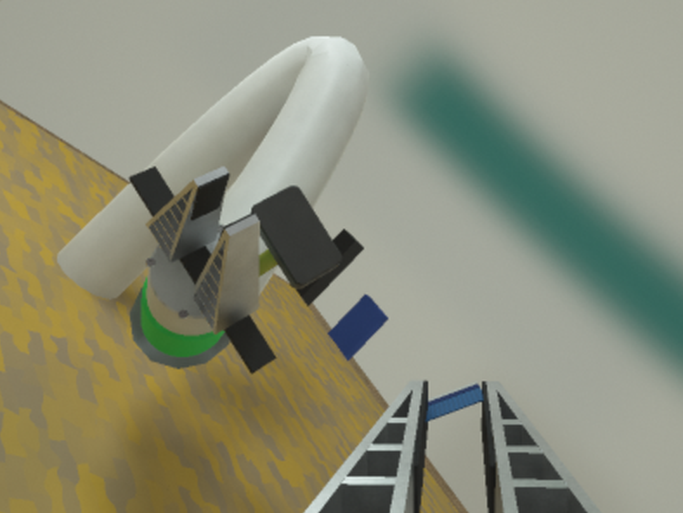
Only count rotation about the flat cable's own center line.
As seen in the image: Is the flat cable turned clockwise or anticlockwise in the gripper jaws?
anticlockwise
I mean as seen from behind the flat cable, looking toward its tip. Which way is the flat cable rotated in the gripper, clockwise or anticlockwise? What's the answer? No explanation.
anticlockwise
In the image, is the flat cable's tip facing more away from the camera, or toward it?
away
